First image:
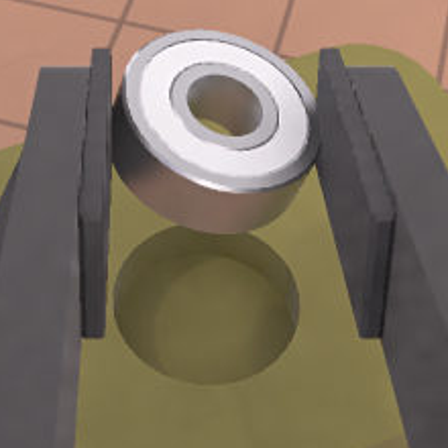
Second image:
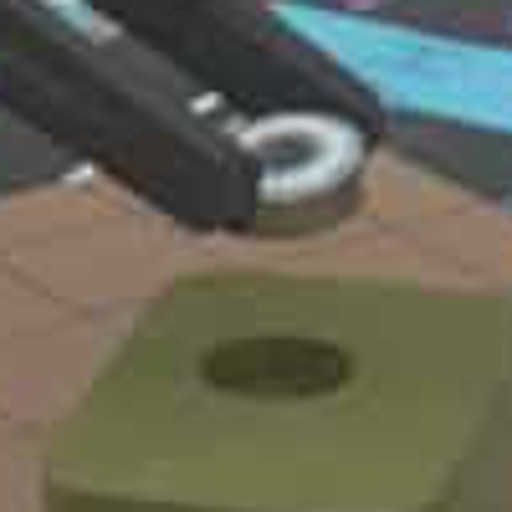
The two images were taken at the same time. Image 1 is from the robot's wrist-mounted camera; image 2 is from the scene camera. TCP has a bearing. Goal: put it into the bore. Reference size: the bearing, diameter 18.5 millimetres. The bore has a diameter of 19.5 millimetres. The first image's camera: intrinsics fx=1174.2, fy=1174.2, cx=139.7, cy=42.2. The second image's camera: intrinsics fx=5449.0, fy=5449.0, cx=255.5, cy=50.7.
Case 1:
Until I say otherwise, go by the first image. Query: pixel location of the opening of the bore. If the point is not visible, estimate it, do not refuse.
[206, 299]

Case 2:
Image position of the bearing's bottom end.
[204, 148]

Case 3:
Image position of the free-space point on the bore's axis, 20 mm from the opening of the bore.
[214, 181]

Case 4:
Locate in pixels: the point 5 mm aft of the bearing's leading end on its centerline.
[220, 114]

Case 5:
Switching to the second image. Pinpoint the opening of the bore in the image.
[277, 367]

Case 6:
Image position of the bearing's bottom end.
[293, 197]

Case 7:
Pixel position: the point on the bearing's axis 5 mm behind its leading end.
[286, 162]

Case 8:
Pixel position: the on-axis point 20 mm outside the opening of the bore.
[275, 215]

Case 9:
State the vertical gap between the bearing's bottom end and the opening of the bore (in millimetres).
22.5 mm

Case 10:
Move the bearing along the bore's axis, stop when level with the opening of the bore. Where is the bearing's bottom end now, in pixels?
[294, 368]

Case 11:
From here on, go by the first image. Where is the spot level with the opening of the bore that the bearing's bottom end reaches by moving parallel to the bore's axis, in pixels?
[196, 283]

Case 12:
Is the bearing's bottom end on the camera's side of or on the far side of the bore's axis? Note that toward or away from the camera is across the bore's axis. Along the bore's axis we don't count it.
far side

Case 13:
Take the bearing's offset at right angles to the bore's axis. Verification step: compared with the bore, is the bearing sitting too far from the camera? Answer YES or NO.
YES

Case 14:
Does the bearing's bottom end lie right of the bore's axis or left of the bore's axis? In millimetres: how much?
left, 1.2 mm

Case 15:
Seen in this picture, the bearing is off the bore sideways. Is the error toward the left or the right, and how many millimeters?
Toward the left, 1.2 mm

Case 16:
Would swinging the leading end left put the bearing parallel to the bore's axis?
no

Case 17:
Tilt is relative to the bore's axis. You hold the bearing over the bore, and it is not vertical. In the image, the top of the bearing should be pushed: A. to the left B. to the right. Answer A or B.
A

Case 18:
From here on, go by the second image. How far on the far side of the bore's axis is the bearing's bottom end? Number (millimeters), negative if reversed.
-0.4

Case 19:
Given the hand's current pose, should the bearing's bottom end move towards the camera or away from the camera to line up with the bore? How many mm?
away, 0.4 mm

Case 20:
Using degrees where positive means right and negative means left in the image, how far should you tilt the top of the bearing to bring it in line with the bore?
8.9°
